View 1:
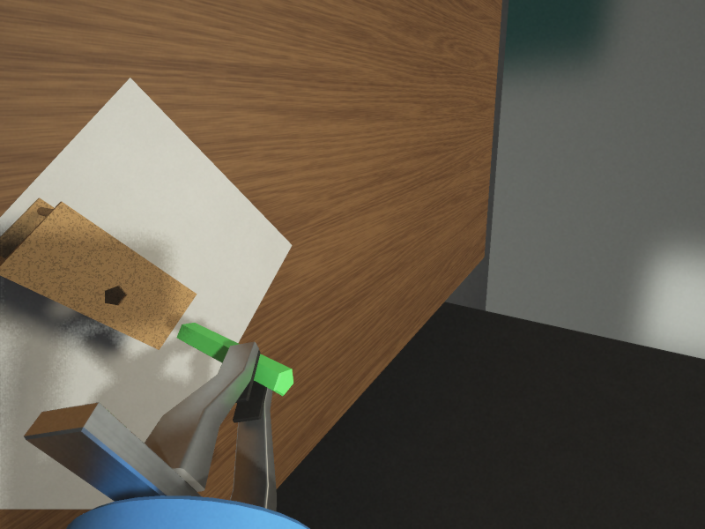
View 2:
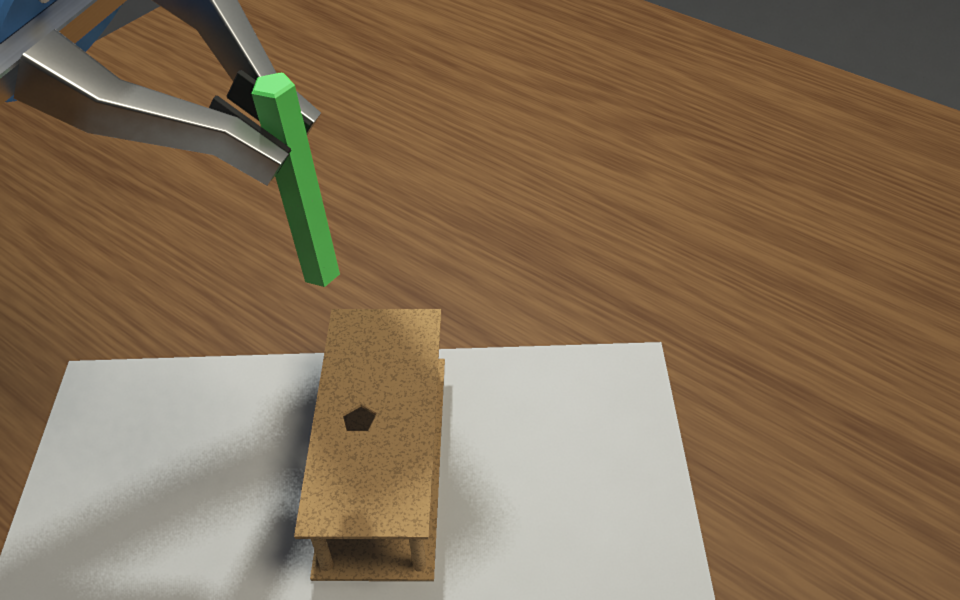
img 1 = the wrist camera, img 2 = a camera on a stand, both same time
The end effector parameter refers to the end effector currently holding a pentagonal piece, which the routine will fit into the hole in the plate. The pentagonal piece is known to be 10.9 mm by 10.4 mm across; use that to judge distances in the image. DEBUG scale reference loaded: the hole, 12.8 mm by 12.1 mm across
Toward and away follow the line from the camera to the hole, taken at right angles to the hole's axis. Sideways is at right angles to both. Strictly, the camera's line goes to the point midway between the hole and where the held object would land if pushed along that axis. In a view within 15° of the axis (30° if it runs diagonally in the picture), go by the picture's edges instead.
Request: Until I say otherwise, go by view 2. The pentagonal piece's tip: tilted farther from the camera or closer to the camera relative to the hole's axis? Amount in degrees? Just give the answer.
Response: closer, 1°
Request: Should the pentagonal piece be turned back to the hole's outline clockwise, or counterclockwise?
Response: counterclockwise
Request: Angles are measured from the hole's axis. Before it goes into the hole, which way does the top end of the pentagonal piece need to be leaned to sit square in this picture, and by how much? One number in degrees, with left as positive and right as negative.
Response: -2°
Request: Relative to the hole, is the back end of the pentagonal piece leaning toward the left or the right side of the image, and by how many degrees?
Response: Toward the left side, 2 degrees
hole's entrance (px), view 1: (115, 296)
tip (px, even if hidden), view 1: (186, 332)
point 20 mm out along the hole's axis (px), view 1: (130, 303)
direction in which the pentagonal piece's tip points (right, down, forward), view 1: [-0.81, -0.18, 0.56]
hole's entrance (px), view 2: (358, 418)
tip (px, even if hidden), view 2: (322, 275)
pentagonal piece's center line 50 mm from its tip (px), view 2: (288, 147)
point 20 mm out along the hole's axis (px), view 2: (352, 386)
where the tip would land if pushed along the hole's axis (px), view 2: (353, 419)
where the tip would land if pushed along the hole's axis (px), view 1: (113, 299)
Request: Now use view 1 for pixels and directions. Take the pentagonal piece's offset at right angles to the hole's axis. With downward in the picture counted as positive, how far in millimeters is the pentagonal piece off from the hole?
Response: +1.9 mm
